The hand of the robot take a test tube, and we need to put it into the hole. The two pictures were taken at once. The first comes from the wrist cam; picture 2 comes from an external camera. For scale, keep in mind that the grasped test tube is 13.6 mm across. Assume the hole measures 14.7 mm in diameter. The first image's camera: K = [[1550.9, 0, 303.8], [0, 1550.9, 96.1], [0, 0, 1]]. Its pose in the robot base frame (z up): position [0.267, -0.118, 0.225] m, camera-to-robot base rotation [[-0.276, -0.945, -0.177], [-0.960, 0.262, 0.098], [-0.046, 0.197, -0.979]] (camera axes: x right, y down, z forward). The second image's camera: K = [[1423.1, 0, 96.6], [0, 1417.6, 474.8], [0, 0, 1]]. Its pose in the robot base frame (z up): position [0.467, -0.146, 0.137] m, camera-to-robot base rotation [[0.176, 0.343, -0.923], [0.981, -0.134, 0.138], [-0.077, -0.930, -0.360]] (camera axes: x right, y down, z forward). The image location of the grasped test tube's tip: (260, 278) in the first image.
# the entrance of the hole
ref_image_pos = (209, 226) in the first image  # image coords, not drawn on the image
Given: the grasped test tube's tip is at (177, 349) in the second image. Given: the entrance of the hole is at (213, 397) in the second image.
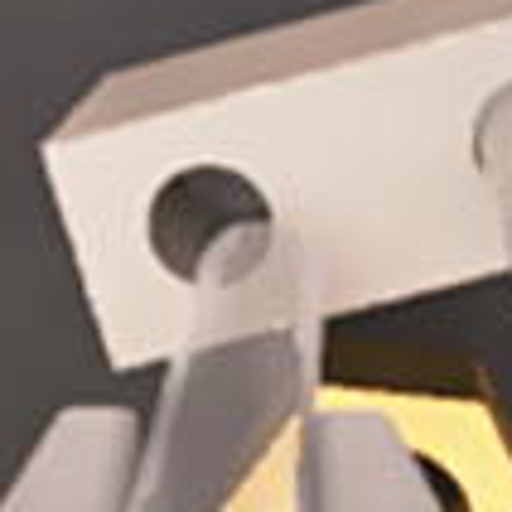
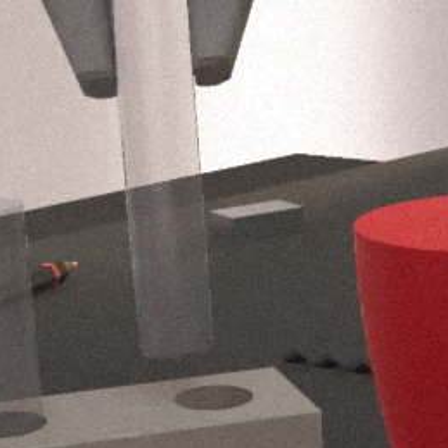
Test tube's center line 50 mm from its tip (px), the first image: (228, 479)
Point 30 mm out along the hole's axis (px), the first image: (176, 314)
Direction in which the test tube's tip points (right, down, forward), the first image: [0.02, -0.20, 0.98]
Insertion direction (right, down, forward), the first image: [0.05, -0.20, 0.98]
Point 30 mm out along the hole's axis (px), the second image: (205, 236)
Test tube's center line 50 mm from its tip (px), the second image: (154, 72)
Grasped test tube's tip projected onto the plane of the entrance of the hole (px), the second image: (179, 393)
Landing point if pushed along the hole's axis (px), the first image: (265, 255)
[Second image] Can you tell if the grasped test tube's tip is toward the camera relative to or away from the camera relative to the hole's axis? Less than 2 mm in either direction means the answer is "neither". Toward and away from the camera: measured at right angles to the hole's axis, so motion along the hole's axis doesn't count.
Away
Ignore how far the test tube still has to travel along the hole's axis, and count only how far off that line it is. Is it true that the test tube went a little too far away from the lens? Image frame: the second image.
Yes
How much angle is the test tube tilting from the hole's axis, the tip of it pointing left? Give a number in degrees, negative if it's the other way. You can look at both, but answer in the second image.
-1.3
